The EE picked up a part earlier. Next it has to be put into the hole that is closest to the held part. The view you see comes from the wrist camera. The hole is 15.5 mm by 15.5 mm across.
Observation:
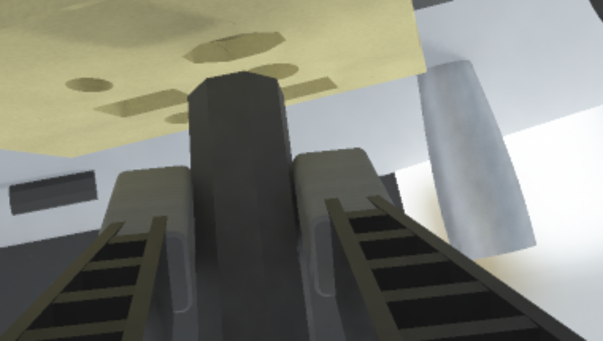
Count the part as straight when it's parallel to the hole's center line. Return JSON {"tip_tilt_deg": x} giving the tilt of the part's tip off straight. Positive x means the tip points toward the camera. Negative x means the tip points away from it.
{"tip_tilt_deg": -19}
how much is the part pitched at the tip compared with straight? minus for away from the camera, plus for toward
-19°
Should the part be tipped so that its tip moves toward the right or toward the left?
Its tip should move toward the left.
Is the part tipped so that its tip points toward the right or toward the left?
Its tip points toward the right.
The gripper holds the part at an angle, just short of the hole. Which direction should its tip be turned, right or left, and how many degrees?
Left, 5 degrees
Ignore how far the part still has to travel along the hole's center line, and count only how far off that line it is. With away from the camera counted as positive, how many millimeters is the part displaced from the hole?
-3.3 mm
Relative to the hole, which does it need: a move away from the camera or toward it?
away
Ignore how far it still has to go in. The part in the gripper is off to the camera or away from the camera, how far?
To the camera, 3.3 mm.
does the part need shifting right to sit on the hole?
yes
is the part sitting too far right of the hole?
no
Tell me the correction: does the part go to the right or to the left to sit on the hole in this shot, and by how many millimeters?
To the right, 1.2 millimeters
